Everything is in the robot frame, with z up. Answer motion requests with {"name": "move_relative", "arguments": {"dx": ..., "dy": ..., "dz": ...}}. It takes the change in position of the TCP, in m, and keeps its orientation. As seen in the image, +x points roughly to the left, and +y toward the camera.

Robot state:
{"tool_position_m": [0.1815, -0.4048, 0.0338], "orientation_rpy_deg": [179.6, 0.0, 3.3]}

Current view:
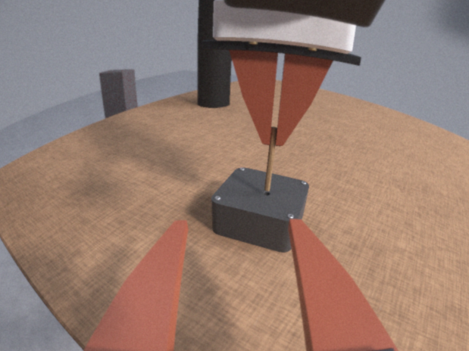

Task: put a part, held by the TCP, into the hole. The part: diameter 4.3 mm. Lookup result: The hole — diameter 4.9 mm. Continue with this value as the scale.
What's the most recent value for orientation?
[179.6, 0.0, 3.3]
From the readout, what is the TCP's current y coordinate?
-0.4048 m
